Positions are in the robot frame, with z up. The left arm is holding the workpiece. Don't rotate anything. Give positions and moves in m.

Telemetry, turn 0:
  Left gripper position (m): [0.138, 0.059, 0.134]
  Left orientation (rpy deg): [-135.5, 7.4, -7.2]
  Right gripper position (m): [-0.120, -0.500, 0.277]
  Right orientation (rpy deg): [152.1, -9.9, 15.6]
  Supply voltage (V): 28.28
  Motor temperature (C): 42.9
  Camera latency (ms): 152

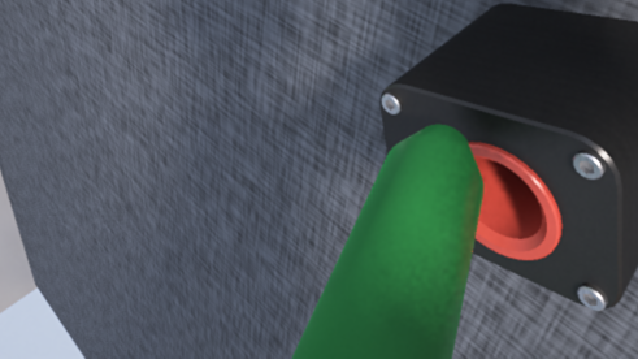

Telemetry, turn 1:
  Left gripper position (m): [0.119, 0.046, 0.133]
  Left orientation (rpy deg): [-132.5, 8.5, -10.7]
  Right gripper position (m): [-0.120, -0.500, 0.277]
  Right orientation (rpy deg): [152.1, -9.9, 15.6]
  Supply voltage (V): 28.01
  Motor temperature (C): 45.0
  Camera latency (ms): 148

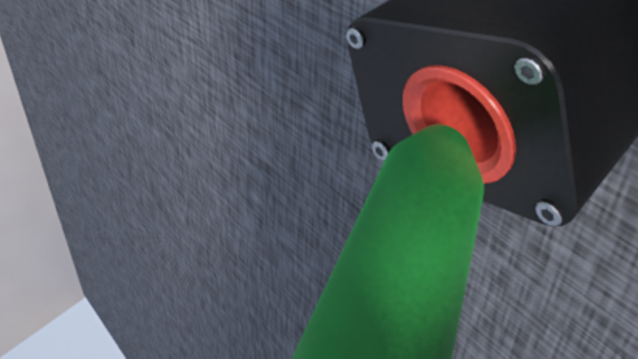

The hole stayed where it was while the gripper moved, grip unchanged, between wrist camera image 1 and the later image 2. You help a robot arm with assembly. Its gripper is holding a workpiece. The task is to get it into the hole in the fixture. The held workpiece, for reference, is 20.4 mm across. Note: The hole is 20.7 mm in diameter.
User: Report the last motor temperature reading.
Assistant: 45.0 C
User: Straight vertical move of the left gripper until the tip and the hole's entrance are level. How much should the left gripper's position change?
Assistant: [0.000, 0.000, -0.006]
